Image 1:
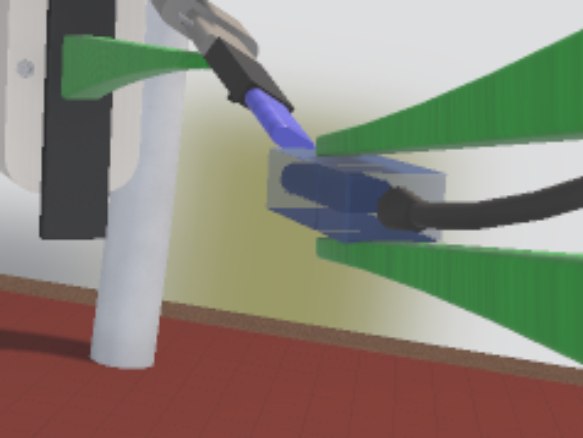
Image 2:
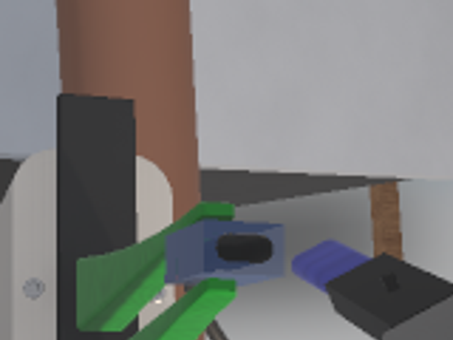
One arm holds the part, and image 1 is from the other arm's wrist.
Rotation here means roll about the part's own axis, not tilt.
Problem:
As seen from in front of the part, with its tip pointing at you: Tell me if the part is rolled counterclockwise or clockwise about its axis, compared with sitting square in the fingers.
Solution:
Clockwise
